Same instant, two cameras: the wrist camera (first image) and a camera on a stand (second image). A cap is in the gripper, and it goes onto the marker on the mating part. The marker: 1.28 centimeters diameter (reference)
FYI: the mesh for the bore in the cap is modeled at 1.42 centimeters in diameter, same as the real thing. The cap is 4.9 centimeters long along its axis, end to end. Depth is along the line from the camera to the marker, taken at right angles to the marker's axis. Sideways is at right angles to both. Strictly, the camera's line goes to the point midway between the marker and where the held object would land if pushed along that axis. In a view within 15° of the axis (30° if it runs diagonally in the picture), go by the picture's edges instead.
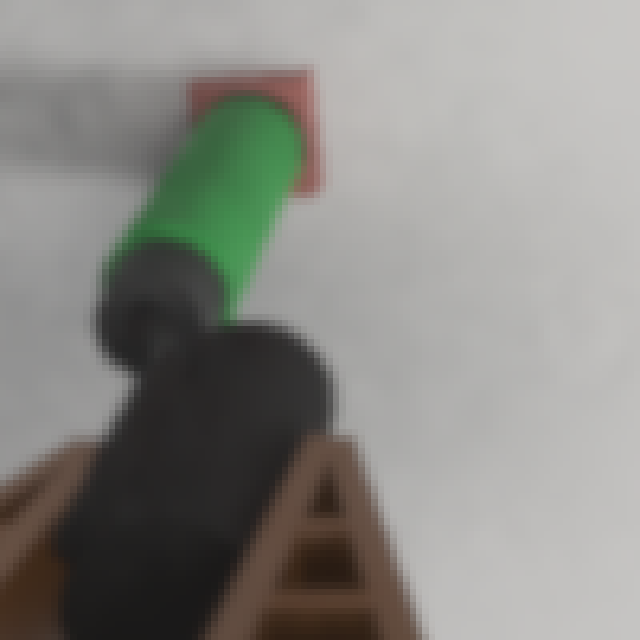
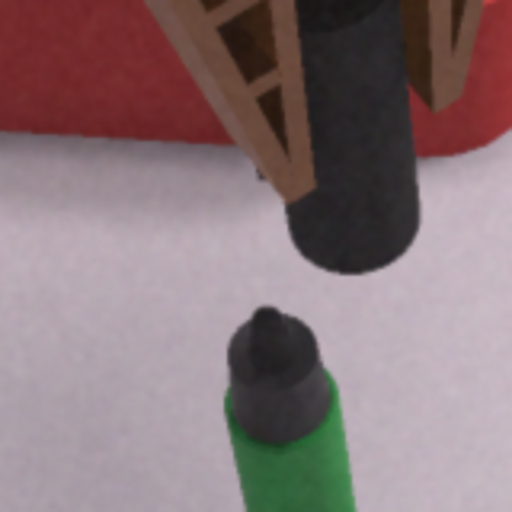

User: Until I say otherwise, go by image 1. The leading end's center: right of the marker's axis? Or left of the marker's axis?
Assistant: right
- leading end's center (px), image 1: (253, 398)
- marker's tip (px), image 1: (134, 353)
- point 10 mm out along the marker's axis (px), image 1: (116, 386)
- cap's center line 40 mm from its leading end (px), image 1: (185, 569)
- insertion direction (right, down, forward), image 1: [-0.01, -0.36, 0.93]
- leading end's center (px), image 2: (354, 219)
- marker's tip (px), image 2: (266, 318)
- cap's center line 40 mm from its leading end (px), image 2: (327, 20)
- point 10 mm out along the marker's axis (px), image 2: (258, 275)
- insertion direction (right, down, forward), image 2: [0.11, 0.42, 0.90]
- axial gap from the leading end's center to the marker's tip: 11.4 mm
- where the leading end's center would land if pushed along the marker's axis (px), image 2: (360, 269)
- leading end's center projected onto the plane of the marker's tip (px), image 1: (267, 360)
